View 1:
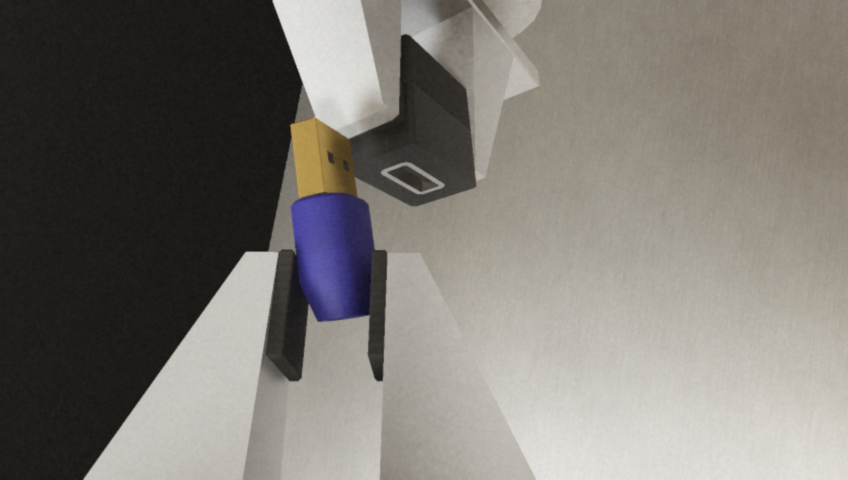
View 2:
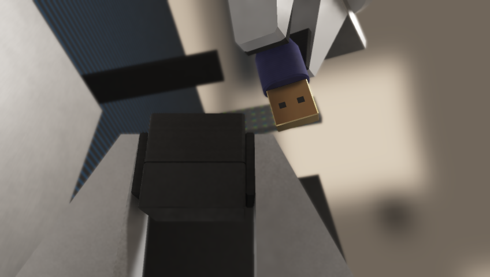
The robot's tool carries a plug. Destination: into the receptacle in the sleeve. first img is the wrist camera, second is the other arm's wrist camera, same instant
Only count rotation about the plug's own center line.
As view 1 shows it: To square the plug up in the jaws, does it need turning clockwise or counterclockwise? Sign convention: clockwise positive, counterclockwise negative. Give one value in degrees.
19

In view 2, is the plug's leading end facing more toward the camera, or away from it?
toward
